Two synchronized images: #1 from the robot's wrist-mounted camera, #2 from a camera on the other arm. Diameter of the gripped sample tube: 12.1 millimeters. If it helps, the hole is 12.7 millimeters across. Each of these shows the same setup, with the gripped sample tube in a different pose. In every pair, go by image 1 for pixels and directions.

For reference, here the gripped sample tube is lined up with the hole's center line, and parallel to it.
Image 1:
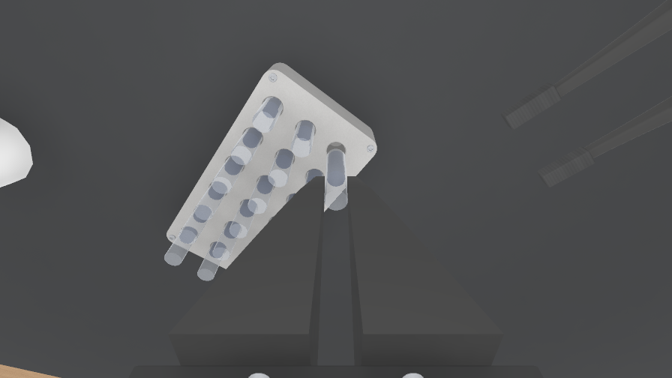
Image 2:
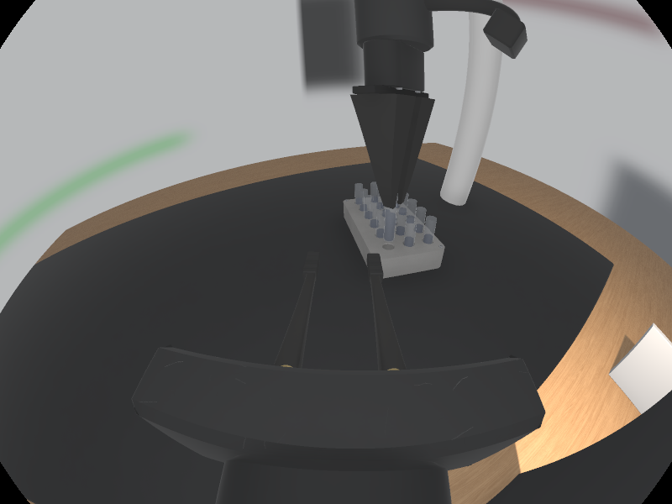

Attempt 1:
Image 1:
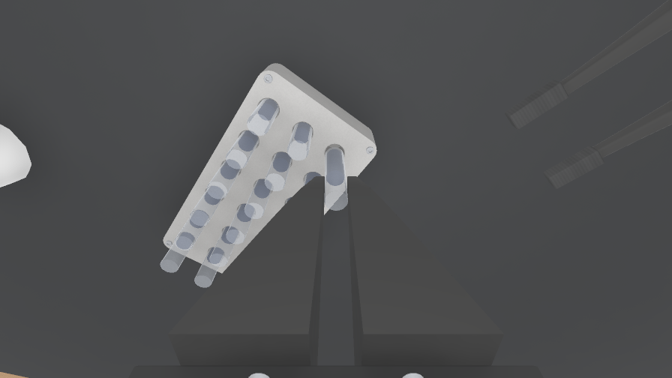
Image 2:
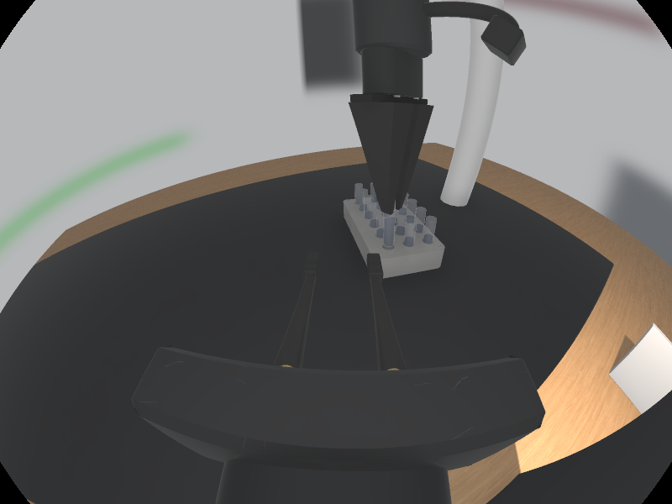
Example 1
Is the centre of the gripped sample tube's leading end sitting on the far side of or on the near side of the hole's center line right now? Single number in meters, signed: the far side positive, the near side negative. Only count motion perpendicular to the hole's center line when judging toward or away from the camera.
0.0000
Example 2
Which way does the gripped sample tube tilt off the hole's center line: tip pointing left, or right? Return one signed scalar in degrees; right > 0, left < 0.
-1

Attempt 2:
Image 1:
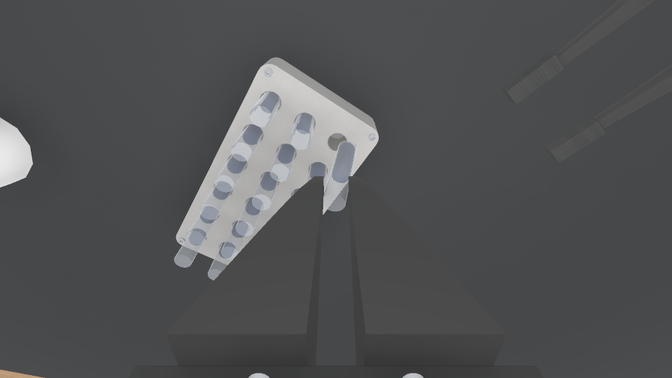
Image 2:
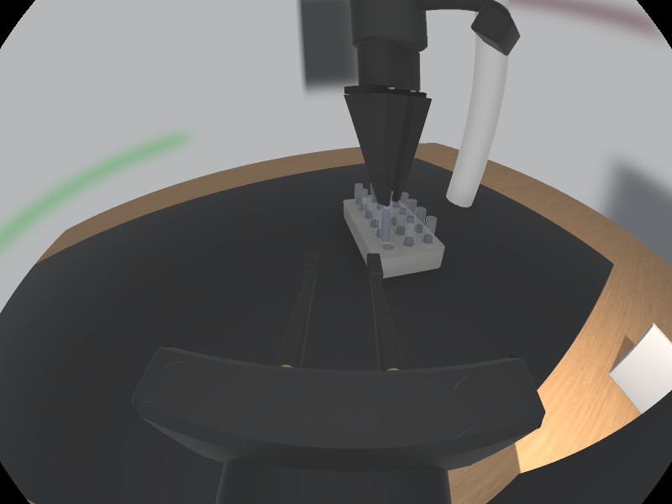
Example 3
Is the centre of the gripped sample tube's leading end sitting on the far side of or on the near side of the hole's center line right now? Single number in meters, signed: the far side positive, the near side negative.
-0.0002
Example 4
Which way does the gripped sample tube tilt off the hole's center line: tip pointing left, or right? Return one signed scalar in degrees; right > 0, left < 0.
+10

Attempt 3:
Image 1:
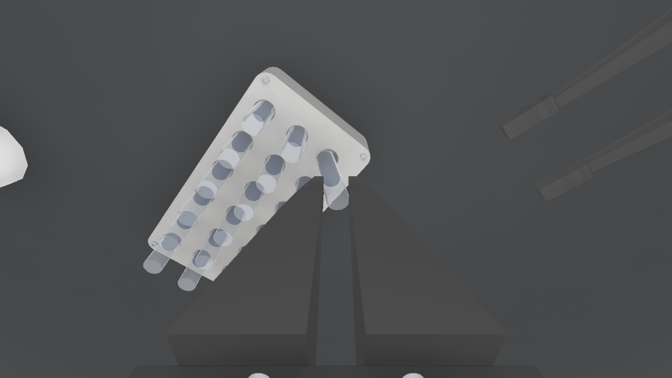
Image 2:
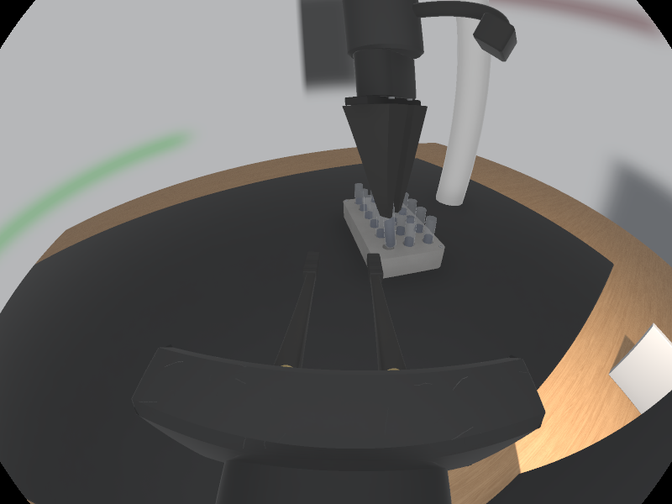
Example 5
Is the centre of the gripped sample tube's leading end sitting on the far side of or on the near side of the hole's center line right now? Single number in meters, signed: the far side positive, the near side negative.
-0.0013
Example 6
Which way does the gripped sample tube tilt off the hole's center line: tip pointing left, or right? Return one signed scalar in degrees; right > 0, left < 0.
-9

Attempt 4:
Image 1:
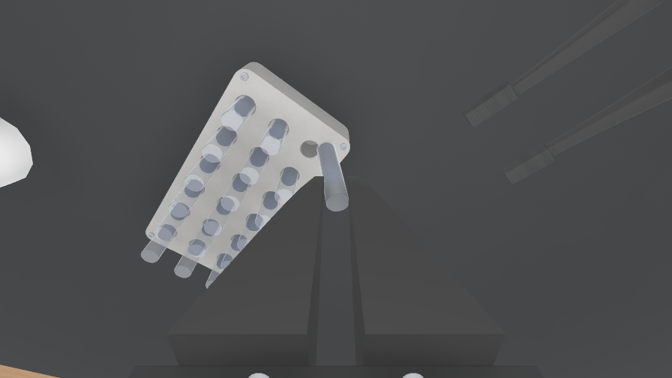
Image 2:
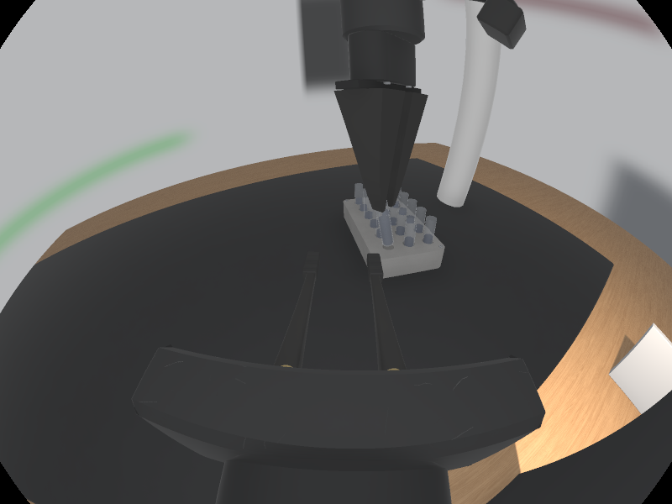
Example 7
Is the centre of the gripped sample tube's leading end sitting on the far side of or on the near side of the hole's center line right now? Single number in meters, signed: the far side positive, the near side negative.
-0.0080
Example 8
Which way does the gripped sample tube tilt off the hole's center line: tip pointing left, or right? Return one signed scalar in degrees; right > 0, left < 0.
-9

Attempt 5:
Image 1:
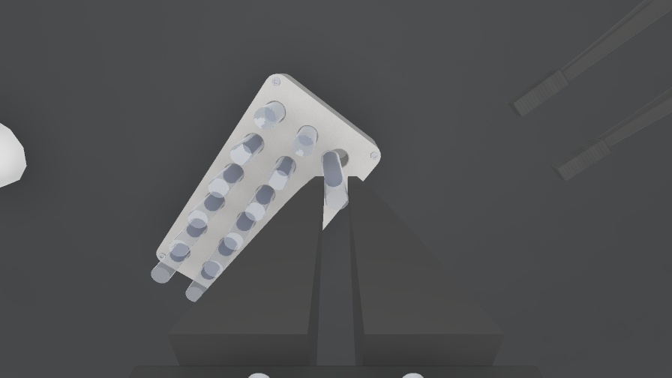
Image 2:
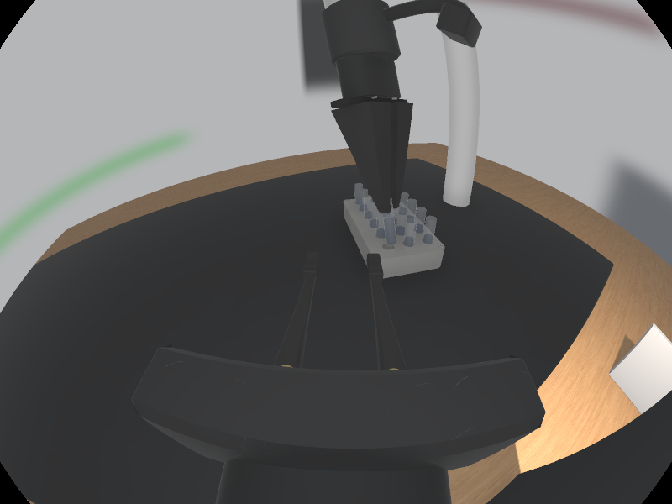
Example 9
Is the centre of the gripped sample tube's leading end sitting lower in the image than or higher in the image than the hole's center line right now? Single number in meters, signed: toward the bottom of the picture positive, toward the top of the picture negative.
-0.0009
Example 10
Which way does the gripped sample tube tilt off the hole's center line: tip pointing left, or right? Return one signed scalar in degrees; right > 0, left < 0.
-5
